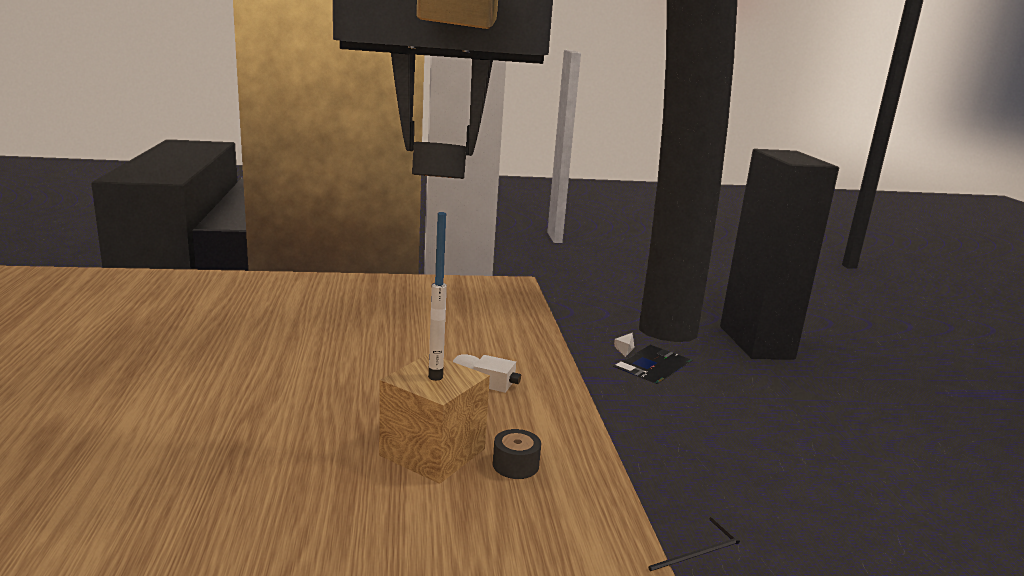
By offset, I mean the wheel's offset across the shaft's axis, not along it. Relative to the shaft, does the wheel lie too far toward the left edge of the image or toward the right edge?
It lies too far toward the left edge.
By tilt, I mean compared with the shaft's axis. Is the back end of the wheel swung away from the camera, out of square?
Yes
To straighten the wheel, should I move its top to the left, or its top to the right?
Top to the left
